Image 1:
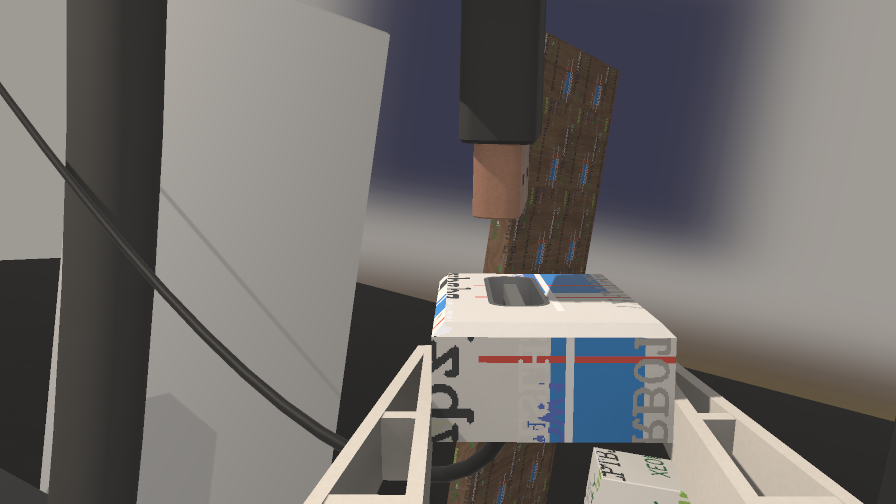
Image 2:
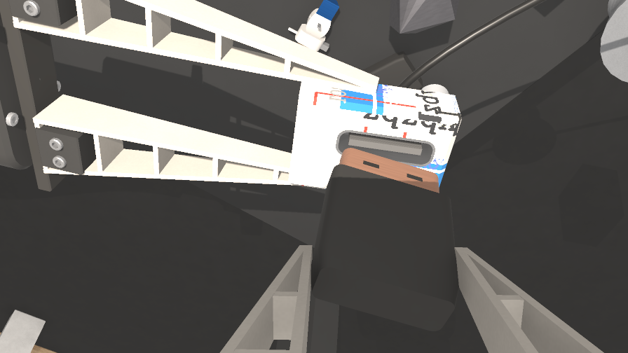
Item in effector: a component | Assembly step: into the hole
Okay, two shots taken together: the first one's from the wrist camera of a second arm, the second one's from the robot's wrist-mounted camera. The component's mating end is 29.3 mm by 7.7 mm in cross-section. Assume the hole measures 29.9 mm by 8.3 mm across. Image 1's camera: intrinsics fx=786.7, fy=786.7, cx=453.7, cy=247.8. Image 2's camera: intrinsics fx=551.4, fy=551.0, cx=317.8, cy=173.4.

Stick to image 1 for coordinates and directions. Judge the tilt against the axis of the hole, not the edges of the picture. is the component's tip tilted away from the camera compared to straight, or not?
yes
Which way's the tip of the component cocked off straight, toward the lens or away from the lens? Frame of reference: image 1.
Away
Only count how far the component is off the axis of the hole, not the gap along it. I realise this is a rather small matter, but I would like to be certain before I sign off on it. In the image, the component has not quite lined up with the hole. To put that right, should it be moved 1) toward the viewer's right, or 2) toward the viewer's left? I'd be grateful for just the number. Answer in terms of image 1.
1
